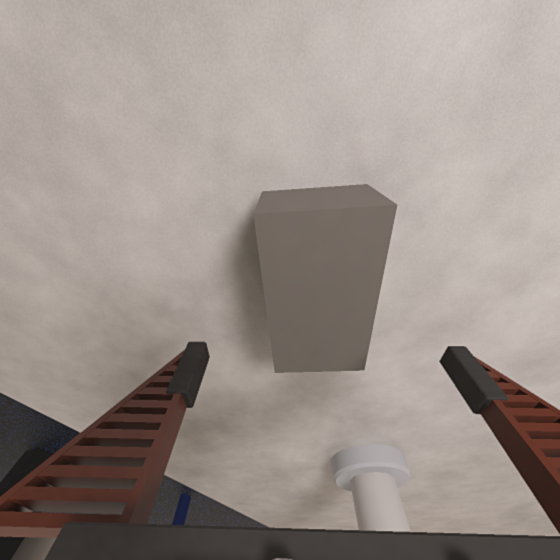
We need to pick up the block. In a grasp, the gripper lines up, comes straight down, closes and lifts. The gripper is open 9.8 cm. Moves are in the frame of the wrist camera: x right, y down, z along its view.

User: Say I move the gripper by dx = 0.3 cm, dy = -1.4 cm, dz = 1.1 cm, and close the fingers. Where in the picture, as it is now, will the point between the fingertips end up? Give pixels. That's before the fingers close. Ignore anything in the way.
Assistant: [325, 315]

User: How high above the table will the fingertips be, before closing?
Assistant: 4.1 cm

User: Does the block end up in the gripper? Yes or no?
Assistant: No
